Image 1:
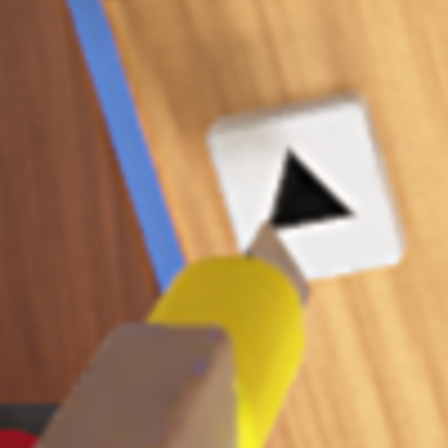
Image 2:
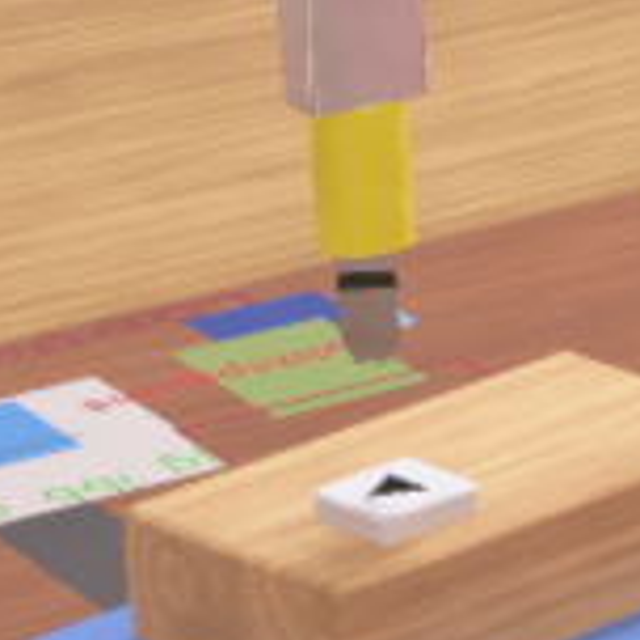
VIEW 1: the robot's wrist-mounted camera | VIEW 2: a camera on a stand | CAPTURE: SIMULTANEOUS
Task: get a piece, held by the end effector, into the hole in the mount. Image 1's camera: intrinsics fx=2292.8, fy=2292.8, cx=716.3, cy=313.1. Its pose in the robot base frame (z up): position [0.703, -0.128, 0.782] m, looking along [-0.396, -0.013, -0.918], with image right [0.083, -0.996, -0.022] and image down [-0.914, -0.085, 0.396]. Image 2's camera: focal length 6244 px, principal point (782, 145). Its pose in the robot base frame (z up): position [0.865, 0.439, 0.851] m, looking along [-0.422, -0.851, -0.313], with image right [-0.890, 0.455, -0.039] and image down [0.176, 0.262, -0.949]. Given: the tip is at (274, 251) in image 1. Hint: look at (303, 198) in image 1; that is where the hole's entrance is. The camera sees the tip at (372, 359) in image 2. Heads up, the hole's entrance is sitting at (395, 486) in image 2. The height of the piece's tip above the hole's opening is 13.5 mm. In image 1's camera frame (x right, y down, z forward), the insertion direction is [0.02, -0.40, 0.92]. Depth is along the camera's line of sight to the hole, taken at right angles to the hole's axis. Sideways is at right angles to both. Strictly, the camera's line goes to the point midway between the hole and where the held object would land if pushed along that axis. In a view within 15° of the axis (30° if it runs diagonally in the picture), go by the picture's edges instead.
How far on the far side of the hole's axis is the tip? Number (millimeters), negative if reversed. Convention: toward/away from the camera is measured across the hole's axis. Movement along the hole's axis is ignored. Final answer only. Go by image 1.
-1.4
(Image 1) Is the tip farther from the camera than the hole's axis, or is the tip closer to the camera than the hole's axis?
Closer
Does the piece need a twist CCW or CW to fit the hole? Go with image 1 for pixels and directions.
It needs a 13° twist CCW.
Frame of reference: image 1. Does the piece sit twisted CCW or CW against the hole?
It sits twisted 13° CW.
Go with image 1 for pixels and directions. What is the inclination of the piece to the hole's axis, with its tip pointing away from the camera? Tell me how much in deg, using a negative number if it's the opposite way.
0
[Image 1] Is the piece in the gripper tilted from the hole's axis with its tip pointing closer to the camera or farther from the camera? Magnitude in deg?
0 degrees
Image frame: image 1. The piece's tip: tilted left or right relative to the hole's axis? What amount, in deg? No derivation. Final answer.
0 degrees
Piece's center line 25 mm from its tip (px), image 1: (187, 413)
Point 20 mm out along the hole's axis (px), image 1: (245, 306)
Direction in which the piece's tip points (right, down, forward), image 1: [0.02, -0.40, 0.92]
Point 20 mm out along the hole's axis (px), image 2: (383, 296)
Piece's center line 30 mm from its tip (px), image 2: (354, 69)
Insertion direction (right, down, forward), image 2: [0.04, 0.95, 0.31]
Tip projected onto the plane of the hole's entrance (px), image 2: (380, 487)
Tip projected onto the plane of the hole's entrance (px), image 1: (311, 182)
